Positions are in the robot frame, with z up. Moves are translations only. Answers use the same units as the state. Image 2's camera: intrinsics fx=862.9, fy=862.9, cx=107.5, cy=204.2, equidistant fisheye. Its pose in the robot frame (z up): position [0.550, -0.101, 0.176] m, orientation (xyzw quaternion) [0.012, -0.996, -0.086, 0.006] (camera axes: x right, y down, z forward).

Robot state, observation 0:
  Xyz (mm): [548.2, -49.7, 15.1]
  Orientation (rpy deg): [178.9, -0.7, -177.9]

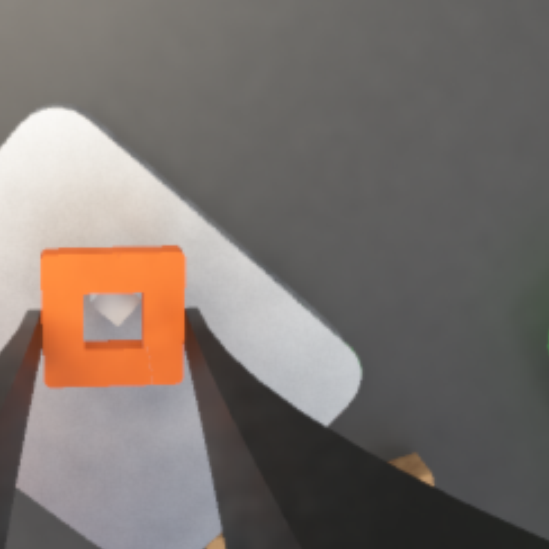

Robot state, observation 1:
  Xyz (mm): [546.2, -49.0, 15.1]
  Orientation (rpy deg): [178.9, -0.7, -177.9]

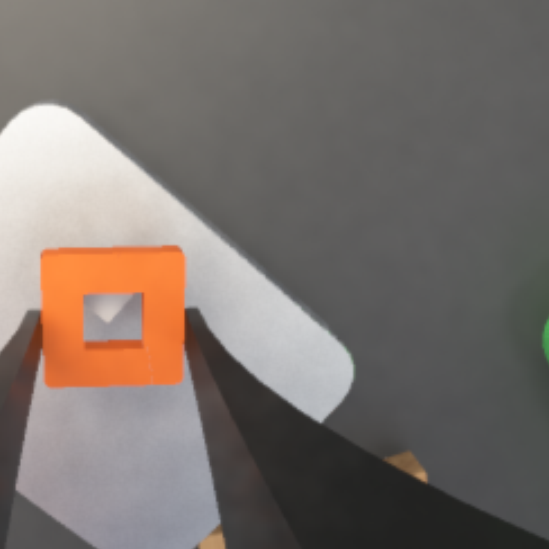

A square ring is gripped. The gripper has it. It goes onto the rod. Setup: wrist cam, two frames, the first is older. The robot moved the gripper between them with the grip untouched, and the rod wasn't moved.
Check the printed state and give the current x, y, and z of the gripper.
[546.2, -49.0, 15.1]
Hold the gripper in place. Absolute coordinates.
[546.2, -49.0, 15.1]
